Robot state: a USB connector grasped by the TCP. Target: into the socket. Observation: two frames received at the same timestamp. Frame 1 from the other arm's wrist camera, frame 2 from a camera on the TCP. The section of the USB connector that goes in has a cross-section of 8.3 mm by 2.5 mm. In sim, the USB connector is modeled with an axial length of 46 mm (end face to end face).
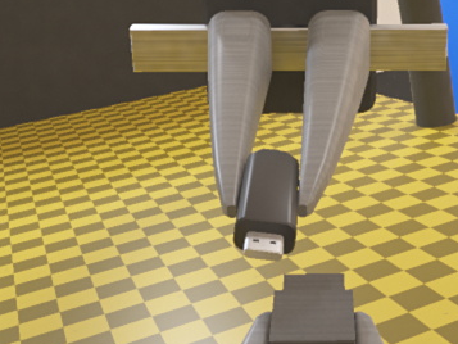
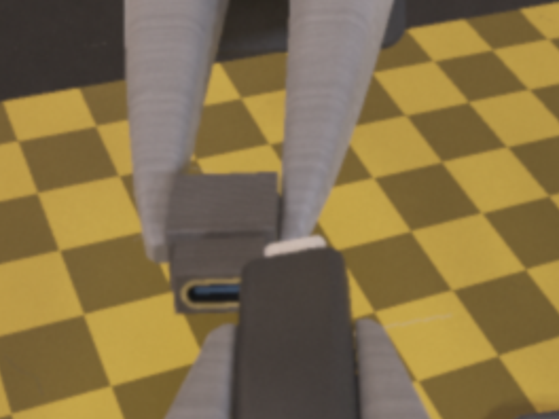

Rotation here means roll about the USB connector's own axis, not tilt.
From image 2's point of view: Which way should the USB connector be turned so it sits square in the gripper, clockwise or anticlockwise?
clockwise

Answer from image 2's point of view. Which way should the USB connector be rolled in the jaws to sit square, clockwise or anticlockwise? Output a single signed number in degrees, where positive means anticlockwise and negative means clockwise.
-9

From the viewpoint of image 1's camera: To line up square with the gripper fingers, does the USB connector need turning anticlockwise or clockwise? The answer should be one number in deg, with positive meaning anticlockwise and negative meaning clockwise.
9

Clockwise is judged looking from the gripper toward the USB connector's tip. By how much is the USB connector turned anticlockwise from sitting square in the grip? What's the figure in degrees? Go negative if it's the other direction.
9
